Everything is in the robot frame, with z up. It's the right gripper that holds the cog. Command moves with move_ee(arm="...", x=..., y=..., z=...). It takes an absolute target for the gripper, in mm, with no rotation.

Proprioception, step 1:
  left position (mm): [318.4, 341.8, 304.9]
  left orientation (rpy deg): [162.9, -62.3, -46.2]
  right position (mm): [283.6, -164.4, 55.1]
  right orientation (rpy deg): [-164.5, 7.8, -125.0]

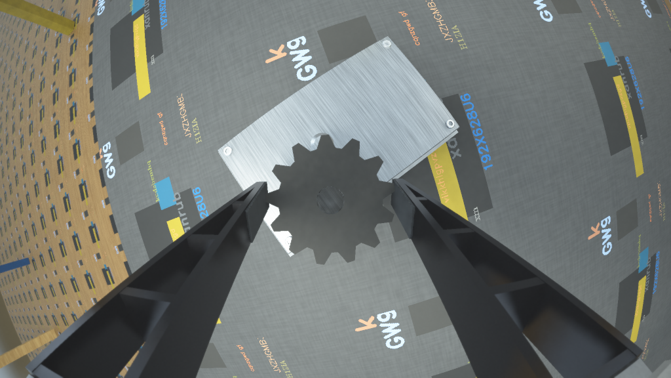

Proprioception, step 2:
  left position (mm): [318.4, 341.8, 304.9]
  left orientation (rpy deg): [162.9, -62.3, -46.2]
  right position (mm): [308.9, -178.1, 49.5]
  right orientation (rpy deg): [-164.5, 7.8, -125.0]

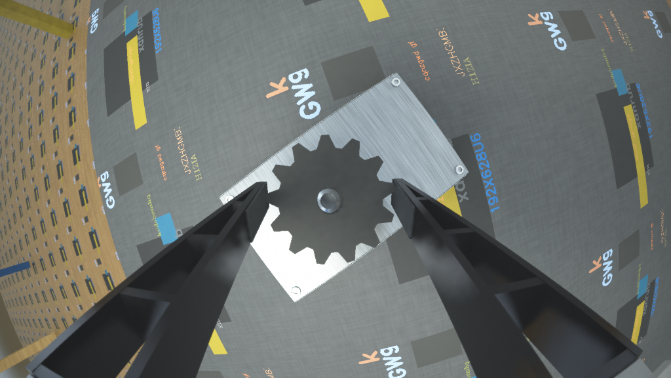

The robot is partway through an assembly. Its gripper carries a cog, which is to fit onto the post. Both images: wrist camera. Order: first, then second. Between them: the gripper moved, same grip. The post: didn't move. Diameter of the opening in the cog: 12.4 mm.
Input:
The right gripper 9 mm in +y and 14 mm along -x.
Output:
move_ee(arm="right", x=294.9, y=-169.1, z=49.5)
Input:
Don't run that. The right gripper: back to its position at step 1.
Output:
move_ee(arm="right", x=283.6, y=-164.4, z=55.1)
